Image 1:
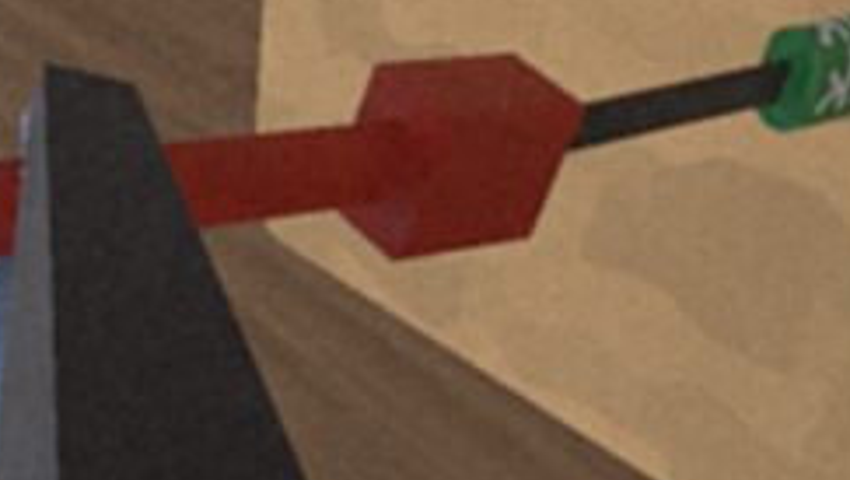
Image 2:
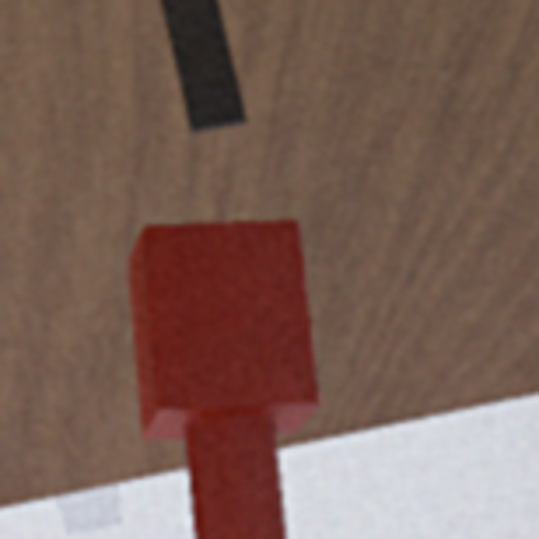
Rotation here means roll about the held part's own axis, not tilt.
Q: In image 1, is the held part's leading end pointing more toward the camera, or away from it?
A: away
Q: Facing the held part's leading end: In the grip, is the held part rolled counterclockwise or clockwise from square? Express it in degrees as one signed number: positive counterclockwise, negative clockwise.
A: 0
